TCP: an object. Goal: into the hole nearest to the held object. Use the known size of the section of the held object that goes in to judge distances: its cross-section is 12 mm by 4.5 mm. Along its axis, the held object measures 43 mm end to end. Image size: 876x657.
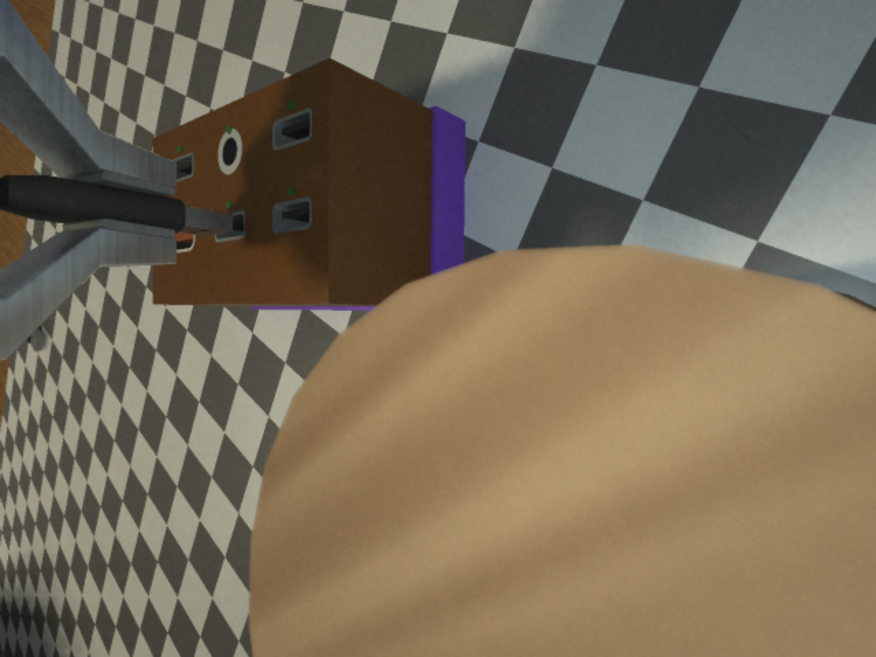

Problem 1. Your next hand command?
It's lined up and straight, so push it straight in.

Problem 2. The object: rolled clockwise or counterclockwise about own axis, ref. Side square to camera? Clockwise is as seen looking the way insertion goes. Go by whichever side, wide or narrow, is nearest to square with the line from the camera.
counterclockwise

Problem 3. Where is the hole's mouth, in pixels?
(229, 227)

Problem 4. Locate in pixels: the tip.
(220, 225)

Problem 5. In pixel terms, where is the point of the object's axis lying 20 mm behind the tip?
(134, 212)

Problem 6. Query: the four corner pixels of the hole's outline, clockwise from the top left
(216, 219), (243, 213), (243, 235), (216, 239)

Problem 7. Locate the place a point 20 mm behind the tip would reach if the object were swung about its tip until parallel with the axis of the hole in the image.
(134, 212)

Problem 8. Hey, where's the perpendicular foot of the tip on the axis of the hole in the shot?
(220, 225)

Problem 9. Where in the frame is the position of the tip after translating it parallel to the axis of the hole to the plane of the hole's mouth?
(230, 227)
